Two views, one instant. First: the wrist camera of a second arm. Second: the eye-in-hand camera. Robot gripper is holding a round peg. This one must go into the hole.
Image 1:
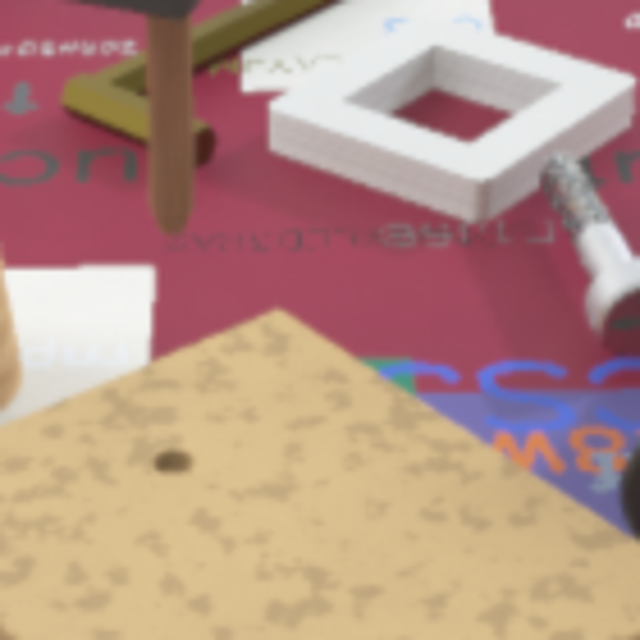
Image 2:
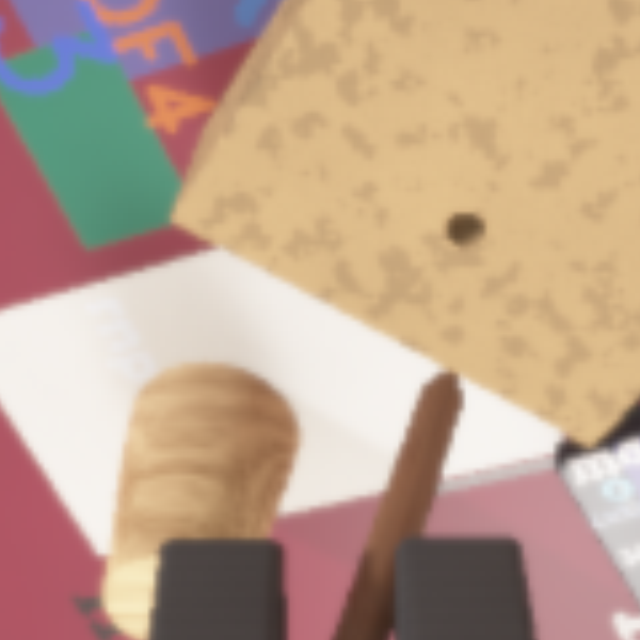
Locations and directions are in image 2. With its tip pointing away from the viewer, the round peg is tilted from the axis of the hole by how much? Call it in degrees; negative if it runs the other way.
-3

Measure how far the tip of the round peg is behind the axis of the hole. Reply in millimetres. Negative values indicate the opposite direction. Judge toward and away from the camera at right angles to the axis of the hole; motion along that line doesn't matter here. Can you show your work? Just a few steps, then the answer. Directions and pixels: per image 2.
Image 2: tip at (448, 379), hole at (465, 229)
Image 1: tip at (172, 230), hole at (173, 461)
Let g be the gap along the axis, d the offset away from image 2's camera, and s the offset to the right in image 2
s ≈ -0.7 mm
In image 2 it looks 14.6 mm out along the axis: 0.54 g + 0.84 d = 14.6
In image 1 it looks 23.3 mm out along the axis: 0.83 g + 0.24 d - 0.51 s = 23.3
Solving: g = 27.8 mm, d = -0.5 mm
=> -0.5

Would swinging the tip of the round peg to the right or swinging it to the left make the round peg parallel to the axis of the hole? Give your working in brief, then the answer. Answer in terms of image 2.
Tip at (448, 379)
30 mm back along its center line: (369, 614)
If it were straight, that would be at (430, 609)
The difference has a component of 60.8 px to the left
At about 12.32 px/mm, that's 60.8 / 12.32 = 4.9 mm
Its tail end leans asin(4.9 / 30) = 9° that way, so its tip points to the right
=> Left
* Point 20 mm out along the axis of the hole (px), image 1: (167, 301)
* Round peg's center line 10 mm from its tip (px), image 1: (170, 134)
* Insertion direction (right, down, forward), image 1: [0.06, 0.76, 0.65]
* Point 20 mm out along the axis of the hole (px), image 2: (457, 335)
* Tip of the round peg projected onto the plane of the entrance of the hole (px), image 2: (459, 225)
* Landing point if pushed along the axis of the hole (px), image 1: (180, 459)
